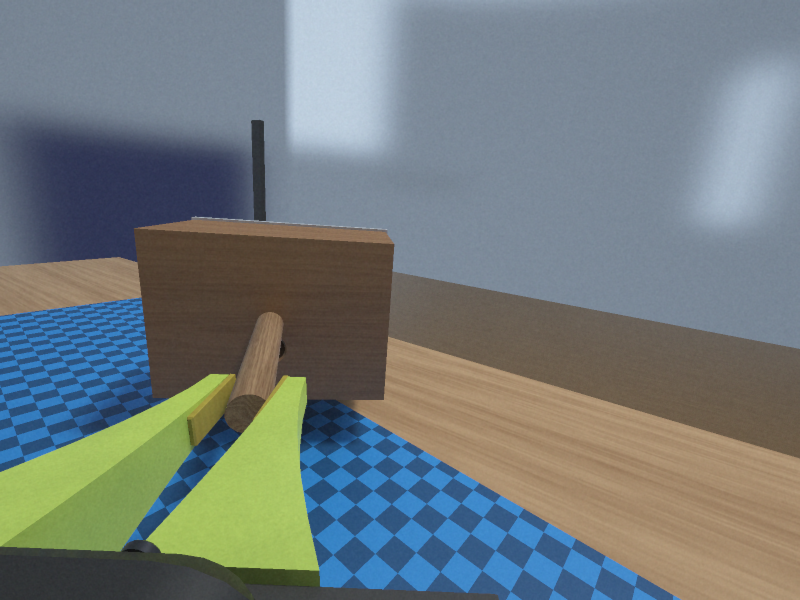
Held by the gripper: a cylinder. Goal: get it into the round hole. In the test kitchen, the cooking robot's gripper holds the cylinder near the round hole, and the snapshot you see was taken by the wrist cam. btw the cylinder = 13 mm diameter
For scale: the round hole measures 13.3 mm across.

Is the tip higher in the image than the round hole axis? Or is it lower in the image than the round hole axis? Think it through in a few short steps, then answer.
Tip at [269, 324], round hole at [271, 349]
Gap along the axis ≈ 1.1 mm
Pushed straight in, it lands at [270, 323]
Its miss has a component of 25.6 px up in the image
Scale that way ≈ 1.83 px/mm
Offset = 25.6 / 1.83 = 14.0 mm
Answer: higher
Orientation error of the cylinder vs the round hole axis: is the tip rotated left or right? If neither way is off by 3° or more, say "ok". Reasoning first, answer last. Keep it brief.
Tip at [269, 324]
50 mm back along its center line: [259, 366]
If it were straight, that would be at [239, 368]
The difference has a component of 19.5 px right
At about 2.73 px/mm, that's 19.5 / 2.73 = 7.1 mm
Its back end leans asin(7.1 / 50) = 8° that way, so its tip points left
Answer: left
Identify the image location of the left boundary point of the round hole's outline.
[258, 349]
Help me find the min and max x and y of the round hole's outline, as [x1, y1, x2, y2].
[258, 337, 284, 360]
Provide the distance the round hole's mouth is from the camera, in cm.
20.6 cm
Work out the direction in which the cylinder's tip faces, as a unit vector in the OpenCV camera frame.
[-0.25, -0.26, 0.93]
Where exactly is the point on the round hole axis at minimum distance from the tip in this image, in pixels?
[270, 350]
